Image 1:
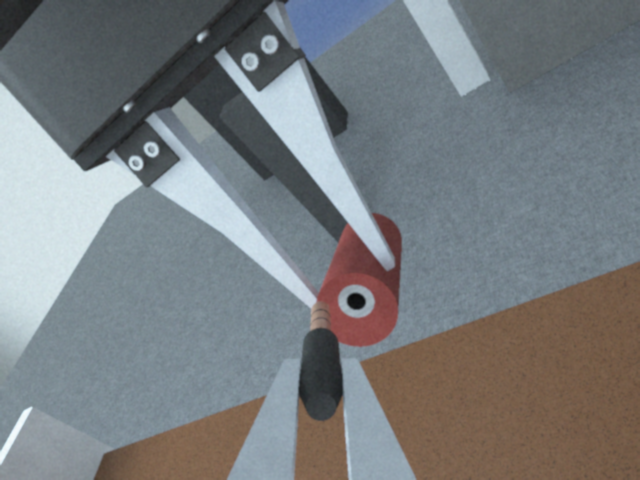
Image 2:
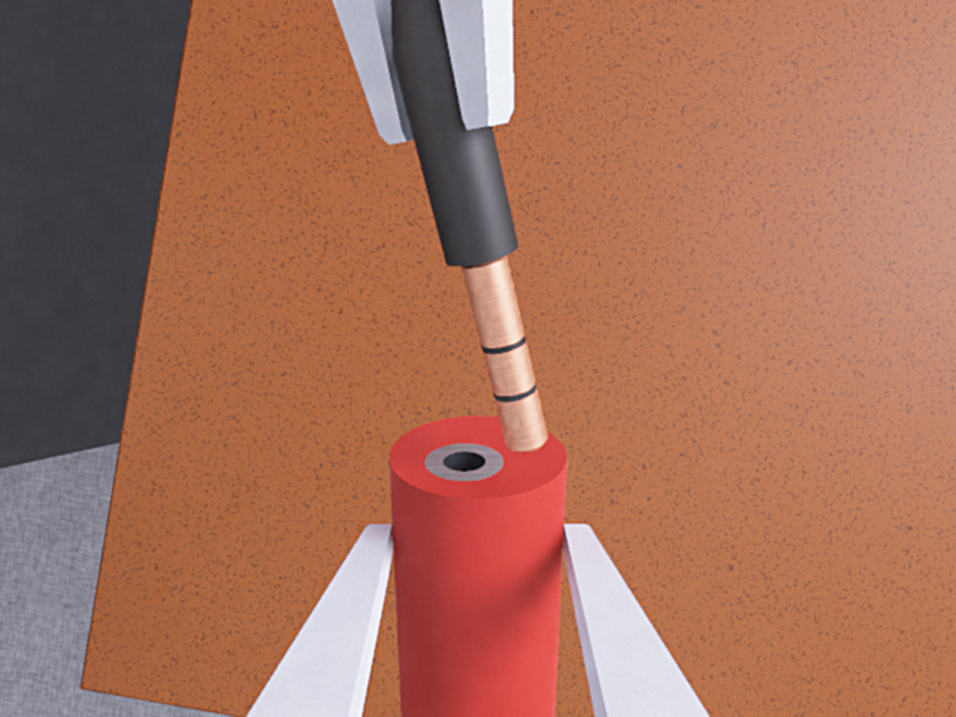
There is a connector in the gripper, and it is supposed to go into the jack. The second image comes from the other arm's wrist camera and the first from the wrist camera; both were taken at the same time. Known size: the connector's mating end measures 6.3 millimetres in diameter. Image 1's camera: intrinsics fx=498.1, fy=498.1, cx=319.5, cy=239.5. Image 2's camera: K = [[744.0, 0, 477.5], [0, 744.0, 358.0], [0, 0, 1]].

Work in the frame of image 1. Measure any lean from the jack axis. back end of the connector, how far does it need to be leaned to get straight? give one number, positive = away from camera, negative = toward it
+11°
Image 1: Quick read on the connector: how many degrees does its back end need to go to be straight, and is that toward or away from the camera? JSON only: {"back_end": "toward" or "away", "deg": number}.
{"back_end": "away", "deg": 11}
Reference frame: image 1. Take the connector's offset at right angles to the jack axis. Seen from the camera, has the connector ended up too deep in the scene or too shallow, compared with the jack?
Too deep
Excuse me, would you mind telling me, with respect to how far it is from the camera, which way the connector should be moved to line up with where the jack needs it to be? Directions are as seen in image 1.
Nearer the camera
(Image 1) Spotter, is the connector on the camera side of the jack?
No
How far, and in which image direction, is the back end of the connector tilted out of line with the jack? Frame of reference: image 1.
7° to the right
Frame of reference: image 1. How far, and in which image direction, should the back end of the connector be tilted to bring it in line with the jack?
7° to the left
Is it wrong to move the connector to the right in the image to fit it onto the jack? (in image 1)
No
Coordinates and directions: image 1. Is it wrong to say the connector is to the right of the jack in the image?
Yes
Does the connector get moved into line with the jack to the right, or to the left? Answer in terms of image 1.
right
